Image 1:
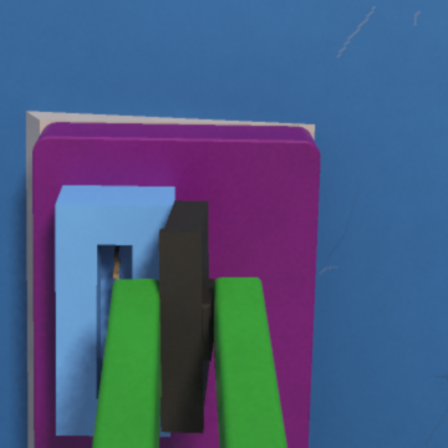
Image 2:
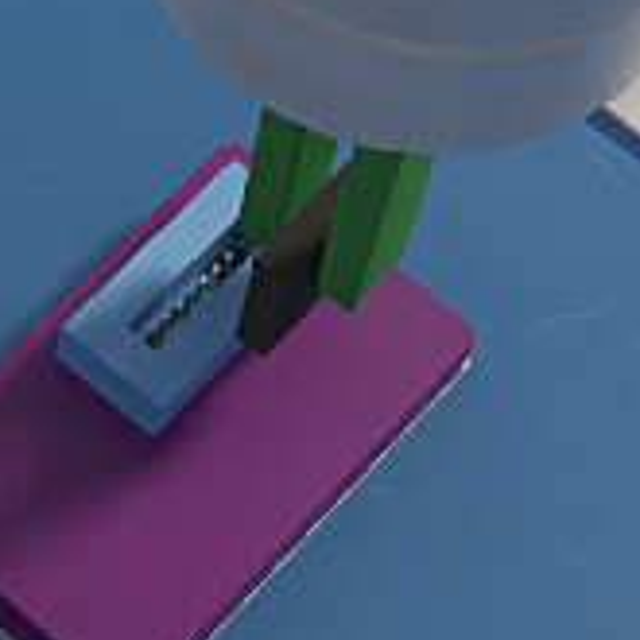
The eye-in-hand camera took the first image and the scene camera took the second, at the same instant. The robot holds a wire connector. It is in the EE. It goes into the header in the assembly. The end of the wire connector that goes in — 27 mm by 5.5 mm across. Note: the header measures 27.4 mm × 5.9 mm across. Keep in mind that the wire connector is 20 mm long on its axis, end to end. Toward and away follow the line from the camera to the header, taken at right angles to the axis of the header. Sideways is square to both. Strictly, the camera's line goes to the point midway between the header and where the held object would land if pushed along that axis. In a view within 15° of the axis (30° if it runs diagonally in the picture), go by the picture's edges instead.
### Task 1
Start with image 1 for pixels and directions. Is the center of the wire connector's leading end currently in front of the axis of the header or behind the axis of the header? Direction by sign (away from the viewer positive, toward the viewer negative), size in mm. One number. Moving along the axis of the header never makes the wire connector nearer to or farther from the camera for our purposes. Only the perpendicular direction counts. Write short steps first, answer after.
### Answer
Image 1: leading end at (192, 282), header at (114, 323)
Image 2: leading end at (301, 294), header at (199, 281)
Let g be the gap along the axis, d the offset away from image 1's camera, and s the offset to the right in image 1
s ≈ 12.4 mm
In image 1 it looks -7.9 mm out along the axis: 0.47 g + 0.88 d - 0.07 s = -7.9
In image 2 it looks 3.0 mm out along the axis: 0.51 g - 0.77 d - 0.38 s = 3.0
Solving: g = 1.7 mm, d = -8.9 mm
Final answer: -8.9

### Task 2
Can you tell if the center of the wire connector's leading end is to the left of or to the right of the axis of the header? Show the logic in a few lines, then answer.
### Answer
Leading end at (192, 282), header at (114, 323)
Gap along the axis ≈ 1.7 mm
Pushed straight in, it lands at (192, 277)
Its miss has a component of 74.7 px to the right
Scale that way ≈ 6.03 px/mm
Offset = 74.7 / 6.03 = 12.4 mm
Final answer: Right

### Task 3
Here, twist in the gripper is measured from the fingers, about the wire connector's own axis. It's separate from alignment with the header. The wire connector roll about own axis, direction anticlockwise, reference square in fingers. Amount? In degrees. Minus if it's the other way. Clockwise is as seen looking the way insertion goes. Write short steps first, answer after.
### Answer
Across its leading end, its midline runs from (175, 281) to (209, 282)
Square in the fingers, that would run from (175, 281) to (209, 282)
So it's rolled about 0°
Final answer: 0

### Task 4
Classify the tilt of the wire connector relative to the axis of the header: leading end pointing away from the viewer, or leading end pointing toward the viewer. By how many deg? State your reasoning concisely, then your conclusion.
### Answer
If it were straight, the wire connector would be seen about 26° from end-on
It's seen about 20° from end-on
Its back end leans 26 - 20 = 6° toward the viewer, so its leading end points away from the viewer
Final answer: 6° away

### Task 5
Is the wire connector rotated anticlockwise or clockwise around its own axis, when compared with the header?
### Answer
Anticlockwise

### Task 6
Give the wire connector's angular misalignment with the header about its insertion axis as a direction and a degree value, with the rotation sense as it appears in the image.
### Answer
anticlockwise 2 deg
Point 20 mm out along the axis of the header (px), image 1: (103, 392)
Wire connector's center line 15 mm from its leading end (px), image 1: (184, 318)
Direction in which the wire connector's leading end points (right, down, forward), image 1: [0.08, -0.04, 1.00]
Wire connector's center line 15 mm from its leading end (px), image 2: (319, 233)
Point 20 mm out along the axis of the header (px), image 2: (221, 214)
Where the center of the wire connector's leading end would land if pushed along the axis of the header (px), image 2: (299, 300)
